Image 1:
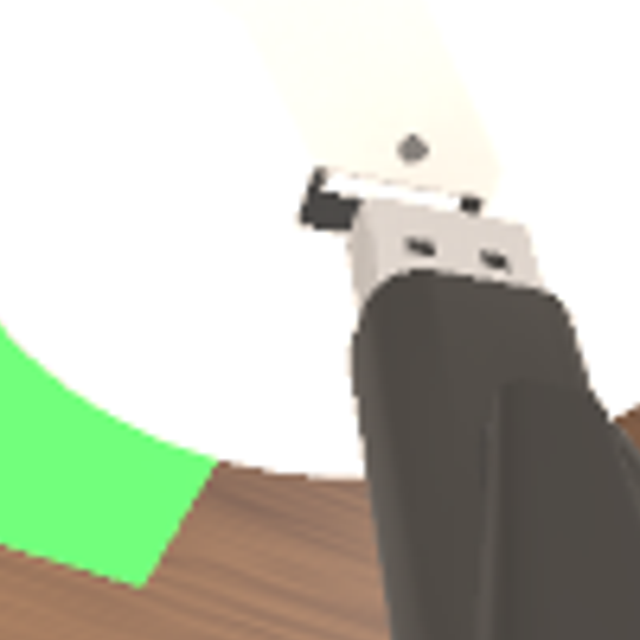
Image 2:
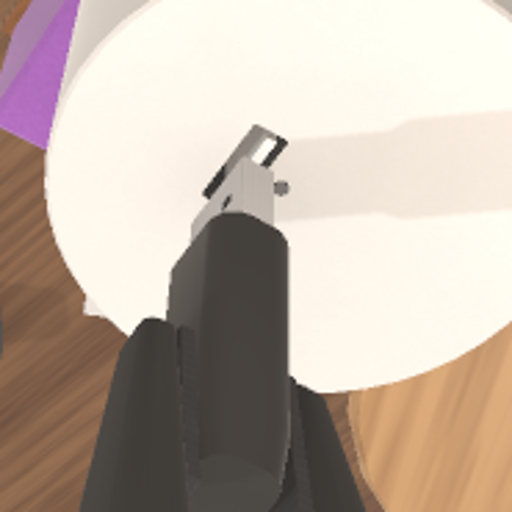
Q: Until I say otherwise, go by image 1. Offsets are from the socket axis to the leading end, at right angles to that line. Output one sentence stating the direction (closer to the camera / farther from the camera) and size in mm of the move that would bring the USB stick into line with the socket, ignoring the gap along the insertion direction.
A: Move it 1.2 mm closer to the camera.

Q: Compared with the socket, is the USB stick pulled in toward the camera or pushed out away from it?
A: Pushed out

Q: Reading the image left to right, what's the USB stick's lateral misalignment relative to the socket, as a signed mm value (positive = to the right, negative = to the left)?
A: +2.8 mm

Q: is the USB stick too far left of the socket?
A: no
